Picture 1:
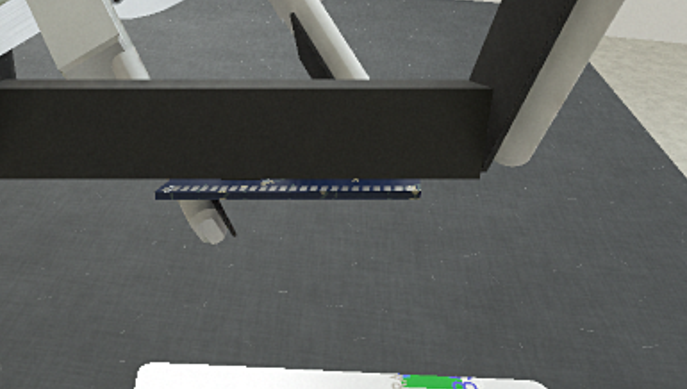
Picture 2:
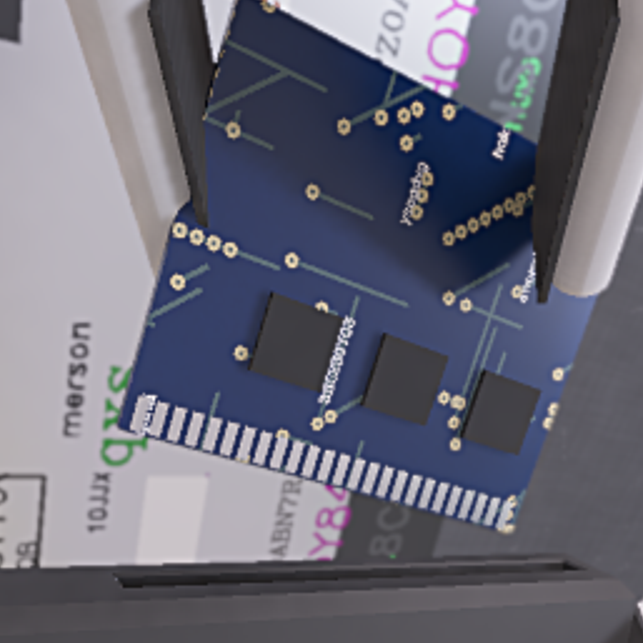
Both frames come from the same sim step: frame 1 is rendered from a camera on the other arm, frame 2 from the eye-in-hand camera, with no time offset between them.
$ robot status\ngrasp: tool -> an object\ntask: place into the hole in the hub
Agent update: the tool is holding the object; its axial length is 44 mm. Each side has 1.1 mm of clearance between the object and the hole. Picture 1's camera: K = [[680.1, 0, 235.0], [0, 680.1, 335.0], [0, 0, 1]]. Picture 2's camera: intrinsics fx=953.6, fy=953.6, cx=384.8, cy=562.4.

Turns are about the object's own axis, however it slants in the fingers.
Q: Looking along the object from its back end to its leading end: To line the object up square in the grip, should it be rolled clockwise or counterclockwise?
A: Clockwise
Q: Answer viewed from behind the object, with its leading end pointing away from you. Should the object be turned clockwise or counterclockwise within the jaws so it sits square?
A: Clockwise
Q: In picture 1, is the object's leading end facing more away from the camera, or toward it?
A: Toward
